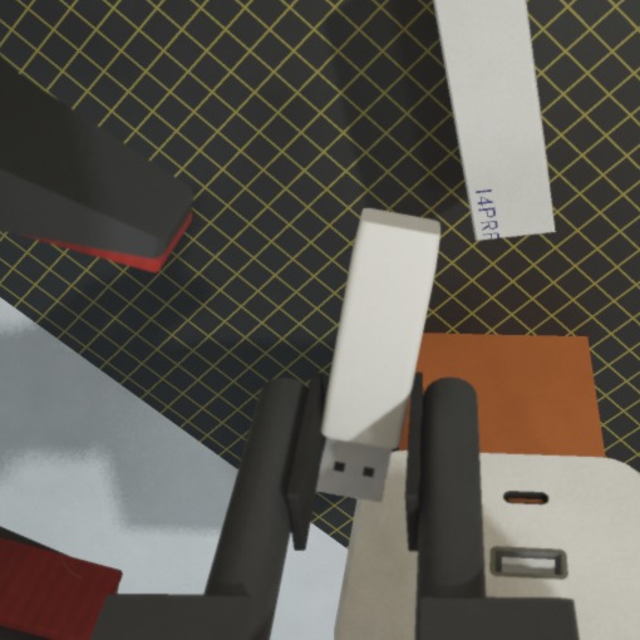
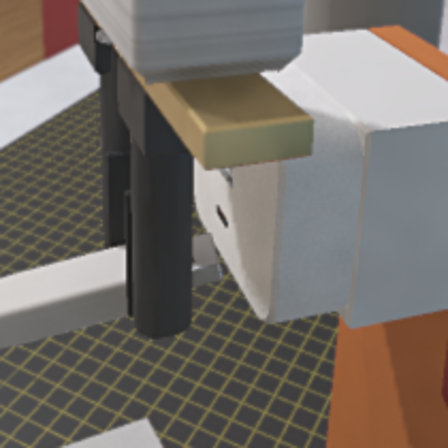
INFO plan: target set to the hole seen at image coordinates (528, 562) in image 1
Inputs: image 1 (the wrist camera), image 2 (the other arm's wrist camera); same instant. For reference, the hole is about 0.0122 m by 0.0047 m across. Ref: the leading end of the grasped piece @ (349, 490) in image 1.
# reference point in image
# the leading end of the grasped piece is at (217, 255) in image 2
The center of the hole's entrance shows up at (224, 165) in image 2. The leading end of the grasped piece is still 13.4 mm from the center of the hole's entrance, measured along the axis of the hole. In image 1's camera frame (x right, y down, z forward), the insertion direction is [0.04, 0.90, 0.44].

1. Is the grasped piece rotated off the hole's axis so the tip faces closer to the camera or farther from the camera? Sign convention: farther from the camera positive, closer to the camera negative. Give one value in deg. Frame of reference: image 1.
-14

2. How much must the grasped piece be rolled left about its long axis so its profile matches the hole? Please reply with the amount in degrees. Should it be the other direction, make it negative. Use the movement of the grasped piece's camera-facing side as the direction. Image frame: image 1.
3

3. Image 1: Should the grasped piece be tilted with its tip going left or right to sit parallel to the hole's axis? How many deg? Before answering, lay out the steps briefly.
Tip at (349, 490)
50 mm back along its center line: (399, 230)
If it were straight, that would be at (327, 256)
The difference has a component of 67.3 px right
At about 6.11 px/mm, that's 67.3 / 6.11 = 11.0 mm
Its tail end leans asin(11.0 / 50) = 13° that way, so its tip points left
=> right, 13 deg

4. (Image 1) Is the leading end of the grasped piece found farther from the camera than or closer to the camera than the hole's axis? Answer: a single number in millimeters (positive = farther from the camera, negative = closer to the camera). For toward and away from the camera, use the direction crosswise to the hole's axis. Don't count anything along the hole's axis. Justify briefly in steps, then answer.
Image 1: tip at (349, 490), hole at (528, 562)
Image 2: tip at (217, 255), hole at (224, 165)
Let g be the gap along the axis, d the offset away from image 1's camera, and s the offset to the right in image 1
s ≈ -32.0 mm
In image 1 it looks 9.1 mm out along the axis: 0.64 g + 0.76 d + 0.11 s = 9.1
In image 2 it looks 4.3 mm out along the axis: 0.95 g + 0.14 d + 0.28 s = 4.3
Solving: g = 13.1 mm, d = 5.5 mm
=> 5.5
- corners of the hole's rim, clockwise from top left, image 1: (494, 550), (561, 553), (563, 575), (494, 572)
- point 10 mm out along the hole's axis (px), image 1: (529, 523)
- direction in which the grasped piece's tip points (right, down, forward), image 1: [-0.18, 0.96, 0.20]
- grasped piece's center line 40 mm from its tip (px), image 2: (40, 302)
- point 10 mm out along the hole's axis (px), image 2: (187, 170)
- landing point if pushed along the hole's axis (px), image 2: (273, 245)
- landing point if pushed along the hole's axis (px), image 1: (354, 542)

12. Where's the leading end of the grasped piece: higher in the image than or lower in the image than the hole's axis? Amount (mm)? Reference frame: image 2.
lower, 20.1 mm

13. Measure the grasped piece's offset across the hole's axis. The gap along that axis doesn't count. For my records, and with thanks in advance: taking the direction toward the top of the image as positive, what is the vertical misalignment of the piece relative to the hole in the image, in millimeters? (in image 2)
-20.1 mm
